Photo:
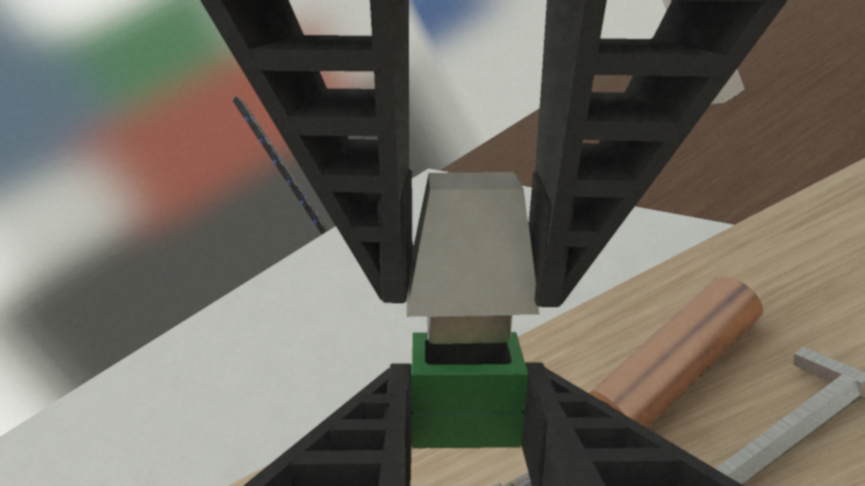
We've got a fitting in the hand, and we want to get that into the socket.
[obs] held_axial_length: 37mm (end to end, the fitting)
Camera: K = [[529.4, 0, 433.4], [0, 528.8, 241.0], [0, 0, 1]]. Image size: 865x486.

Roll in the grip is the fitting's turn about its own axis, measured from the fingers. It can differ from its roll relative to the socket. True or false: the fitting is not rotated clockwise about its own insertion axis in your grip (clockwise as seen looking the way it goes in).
True
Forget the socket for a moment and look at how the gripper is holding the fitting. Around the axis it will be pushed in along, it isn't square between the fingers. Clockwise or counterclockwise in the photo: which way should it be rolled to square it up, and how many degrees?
clockwise, 5 degrees
